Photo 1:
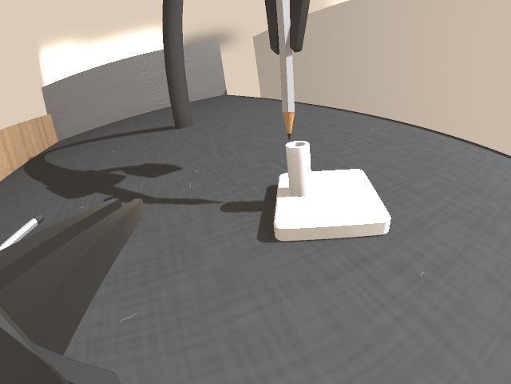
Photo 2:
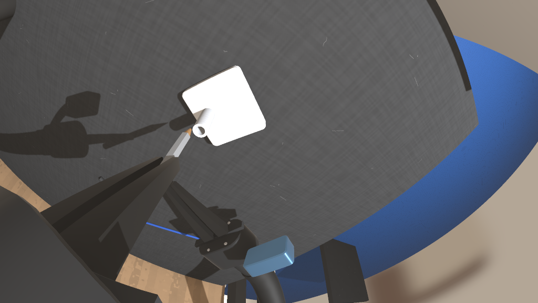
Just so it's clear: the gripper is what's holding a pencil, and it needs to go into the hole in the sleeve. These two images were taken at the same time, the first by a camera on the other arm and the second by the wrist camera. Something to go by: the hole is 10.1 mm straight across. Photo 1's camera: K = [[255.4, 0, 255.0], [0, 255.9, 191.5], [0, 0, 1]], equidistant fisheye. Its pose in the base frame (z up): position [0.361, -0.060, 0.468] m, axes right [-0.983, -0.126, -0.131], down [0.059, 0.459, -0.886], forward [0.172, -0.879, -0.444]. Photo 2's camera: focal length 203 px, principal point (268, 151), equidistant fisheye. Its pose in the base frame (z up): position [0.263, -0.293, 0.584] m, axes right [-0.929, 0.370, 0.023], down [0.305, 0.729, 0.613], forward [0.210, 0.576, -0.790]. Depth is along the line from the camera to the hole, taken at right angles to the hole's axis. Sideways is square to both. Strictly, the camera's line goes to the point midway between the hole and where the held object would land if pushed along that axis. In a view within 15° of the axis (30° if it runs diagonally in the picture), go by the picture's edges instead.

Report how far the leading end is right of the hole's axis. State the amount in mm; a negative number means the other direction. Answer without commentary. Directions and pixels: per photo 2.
-9
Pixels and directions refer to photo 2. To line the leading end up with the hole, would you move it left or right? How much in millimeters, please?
right, 9 mm
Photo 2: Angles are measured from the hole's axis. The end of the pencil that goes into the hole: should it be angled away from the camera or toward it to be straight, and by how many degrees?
Toward the camera, 7°
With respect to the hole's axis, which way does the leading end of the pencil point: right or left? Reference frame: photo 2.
right
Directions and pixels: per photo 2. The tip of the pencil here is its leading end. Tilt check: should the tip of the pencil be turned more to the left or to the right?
left
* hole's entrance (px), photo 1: (297, 144)
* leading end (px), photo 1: (289, 140)
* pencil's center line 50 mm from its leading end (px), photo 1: (286, 67)
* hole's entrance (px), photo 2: (200, 130)
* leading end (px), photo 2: (191, 127)
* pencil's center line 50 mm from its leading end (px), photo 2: (173, 154)
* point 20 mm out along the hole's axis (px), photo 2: (194, 142)
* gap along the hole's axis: 1 mm
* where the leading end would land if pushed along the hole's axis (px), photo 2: (192, 126)
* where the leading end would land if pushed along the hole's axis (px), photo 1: (289, 141)
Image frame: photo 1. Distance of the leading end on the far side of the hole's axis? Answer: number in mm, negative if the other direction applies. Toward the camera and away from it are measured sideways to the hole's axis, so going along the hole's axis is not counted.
7
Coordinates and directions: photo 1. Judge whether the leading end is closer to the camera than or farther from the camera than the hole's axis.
farther
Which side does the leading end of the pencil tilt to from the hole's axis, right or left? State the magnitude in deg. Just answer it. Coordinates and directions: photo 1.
left, 4 degrees
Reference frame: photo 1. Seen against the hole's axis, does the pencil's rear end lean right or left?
right
